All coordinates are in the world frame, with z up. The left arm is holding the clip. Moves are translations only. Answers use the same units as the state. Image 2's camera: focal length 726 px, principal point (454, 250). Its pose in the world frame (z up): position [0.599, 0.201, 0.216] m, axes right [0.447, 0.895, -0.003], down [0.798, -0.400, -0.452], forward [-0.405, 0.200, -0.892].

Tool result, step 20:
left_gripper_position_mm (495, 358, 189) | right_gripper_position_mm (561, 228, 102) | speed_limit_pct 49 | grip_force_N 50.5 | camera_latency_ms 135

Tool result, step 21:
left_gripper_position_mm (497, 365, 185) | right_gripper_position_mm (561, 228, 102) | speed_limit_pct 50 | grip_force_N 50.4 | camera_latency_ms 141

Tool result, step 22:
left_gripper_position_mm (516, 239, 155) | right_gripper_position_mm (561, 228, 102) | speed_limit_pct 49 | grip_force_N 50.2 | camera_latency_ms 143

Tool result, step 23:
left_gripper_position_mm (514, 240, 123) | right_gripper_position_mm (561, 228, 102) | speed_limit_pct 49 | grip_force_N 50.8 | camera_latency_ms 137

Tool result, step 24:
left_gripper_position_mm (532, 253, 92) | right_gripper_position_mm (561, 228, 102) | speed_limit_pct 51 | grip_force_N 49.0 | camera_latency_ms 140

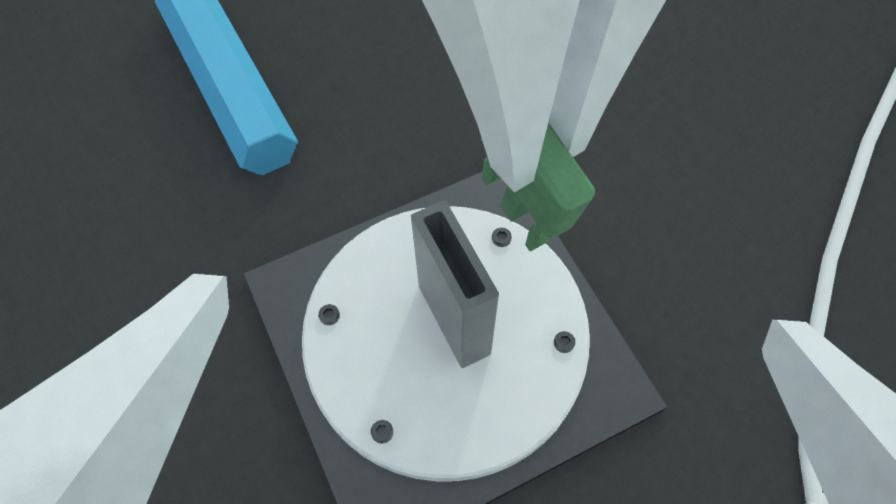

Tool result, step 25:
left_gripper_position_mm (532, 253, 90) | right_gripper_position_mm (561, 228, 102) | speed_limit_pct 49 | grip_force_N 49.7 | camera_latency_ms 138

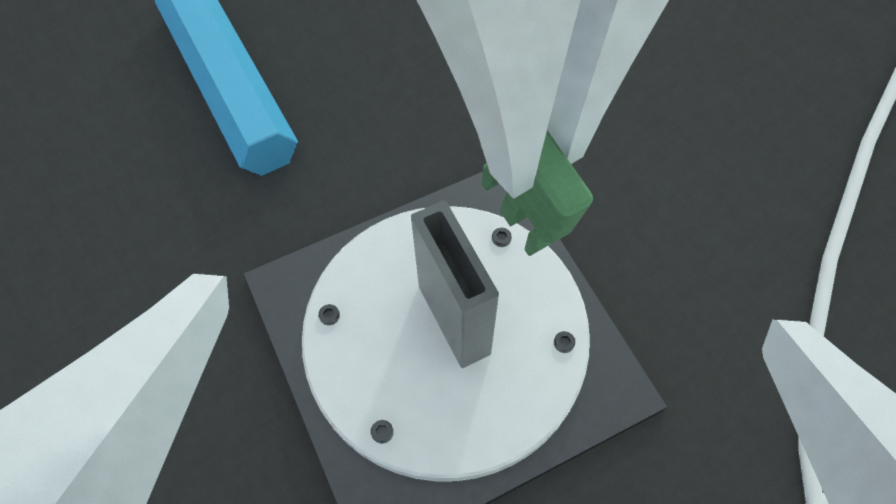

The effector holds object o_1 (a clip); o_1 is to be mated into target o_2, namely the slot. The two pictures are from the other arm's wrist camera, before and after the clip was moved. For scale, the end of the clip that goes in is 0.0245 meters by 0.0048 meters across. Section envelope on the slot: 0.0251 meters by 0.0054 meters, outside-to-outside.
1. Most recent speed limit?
49%

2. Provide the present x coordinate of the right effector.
561

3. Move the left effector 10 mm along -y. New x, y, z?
(532, 243, 90)

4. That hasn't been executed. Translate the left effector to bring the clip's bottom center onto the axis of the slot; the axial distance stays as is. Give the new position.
(532, 237, 90)
